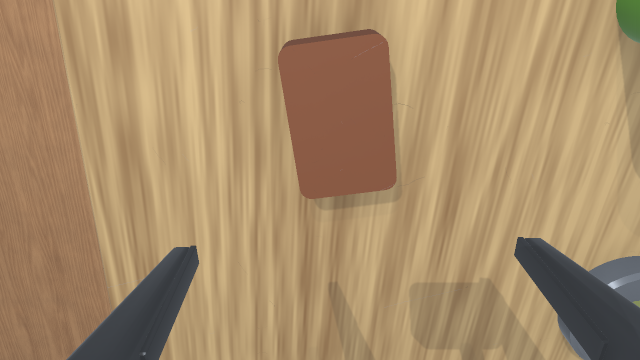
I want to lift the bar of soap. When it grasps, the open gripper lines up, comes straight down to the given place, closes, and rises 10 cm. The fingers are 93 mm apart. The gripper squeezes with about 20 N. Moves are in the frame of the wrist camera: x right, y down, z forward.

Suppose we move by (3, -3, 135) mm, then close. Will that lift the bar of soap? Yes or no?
No

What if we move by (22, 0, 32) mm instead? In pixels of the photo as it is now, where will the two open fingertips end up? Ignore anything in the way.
(283, 238) and (534, 232)

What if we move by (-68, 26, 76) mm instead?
(103, 279) and (298, 274)

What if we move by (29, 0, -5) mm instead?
(295, 257) and (626, 248)
